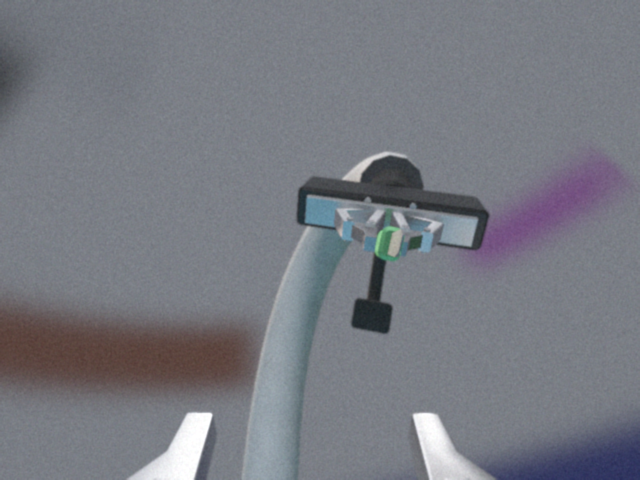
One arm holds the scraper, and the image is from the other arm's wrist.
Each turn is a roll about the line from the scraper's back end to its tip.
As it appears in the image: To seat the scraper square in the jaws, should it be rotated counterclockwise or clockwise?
Counterclockwise
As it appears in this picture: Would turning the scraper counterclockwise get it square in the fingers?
Yes
